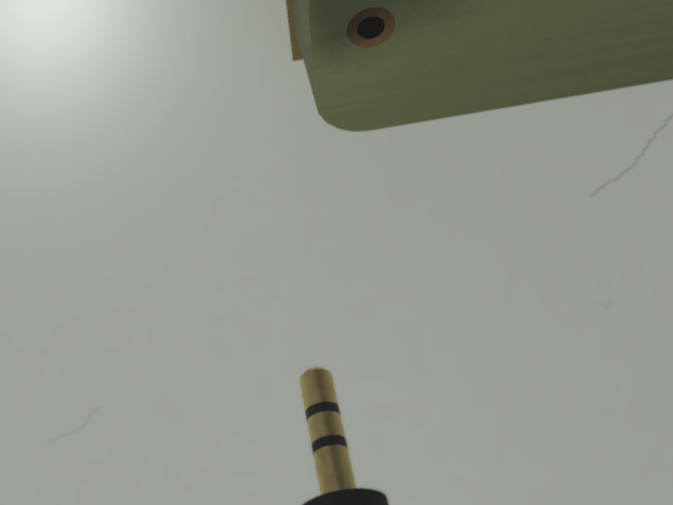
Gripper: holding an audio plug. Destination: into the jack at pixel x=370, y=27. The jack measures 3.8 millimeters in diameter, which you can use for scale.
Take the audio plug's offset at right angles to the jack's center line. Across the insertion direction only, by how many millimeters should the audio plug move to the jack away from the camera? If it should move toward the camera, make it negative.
-9.1 mm
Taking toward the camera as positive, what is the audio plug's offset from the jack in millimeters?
-9.1 mm
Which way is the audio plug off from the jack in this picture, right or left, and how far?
Left, 17.6 mm
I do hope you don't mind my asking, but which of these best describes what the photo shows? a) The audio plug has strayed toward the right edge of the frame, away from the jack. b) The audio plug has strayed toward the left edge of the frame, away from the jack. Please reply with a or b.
b
